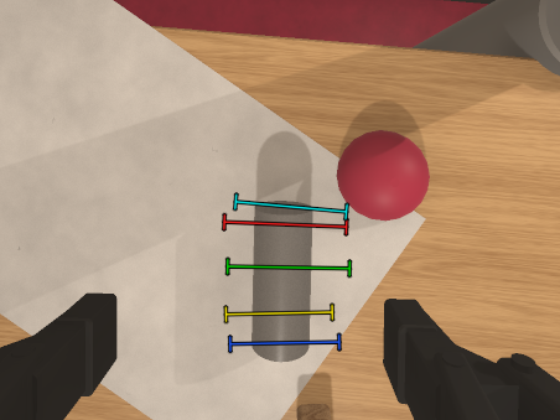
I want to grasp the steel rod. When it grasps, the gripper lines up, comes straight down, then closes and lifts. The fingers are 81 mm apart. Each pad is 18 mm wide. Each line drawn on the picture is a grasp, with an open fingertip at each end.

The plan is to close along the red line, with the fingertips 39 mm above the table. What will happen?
It slips out of the fingers as they lift.
